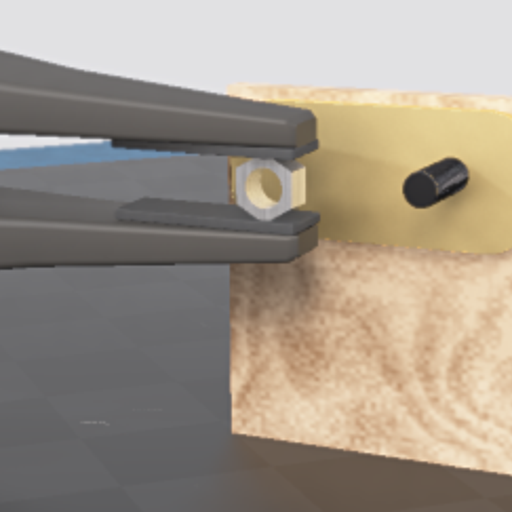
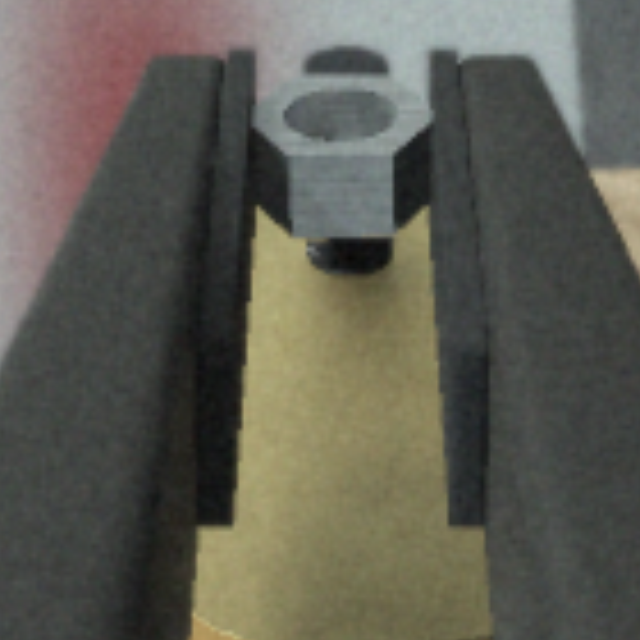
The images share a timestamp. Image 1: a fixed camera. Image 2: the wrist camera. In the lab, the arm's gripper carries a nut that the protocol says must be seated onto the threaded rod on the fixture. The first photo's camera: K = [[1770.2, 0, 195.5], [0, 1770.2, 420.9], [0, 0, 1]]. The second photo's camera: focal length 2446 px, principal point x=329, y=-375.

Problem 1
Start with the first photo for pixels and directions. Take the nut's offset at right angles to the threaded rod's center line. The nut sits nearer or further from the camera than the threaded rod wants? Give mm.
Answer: Further, 27.3 mm.
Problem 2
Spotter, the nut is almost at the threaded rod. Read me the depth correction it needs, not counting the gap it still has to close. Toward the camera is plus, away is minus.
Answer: +27.3 mm
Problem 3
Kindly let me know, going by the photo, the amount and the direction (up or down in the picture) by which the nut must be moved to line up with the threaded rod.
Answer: Down, 12.9 mm
